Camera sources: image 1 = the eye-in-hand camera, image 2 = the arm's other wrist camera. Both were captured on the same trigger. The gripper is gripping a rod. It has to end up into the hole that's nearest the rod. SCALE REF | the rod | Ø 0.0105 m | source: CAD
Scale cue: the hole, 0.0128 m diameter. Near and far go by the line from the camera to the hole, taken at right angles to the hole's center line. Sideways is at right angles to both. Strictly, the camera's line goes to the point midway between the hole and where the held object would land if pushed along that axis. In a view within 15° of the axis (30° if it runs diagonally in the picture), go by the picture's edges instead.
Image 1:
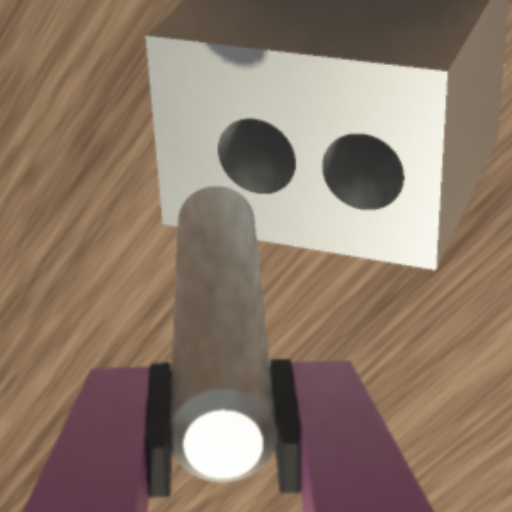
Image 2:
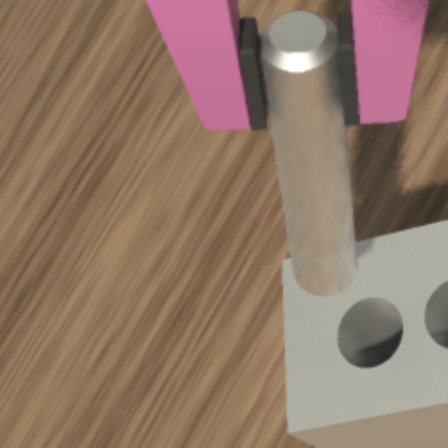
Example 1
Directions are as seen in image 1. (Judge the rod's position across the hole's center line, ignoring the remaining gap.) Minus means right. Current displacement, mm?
-1 mm

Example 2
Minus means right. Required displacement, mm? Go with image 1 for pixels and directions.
1 mm

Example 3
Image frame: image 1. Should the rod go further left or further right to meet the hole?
left

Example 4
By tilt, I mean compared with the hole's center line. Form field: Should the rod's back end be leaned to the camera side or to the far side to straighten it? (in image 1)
The back end should be leaned 21° to the far side.

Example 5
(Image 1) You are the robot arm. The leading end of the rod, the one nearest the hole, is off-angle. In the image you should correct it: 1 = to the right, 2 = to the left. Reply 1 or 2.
1

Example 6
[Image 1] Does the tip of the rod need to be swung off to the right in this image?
Yes.

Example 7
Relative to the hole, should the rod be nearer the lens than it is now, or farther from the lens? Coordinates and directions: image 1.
Farther

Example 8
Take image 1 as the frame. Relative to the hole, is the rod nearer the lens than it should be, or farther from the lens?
Nearer
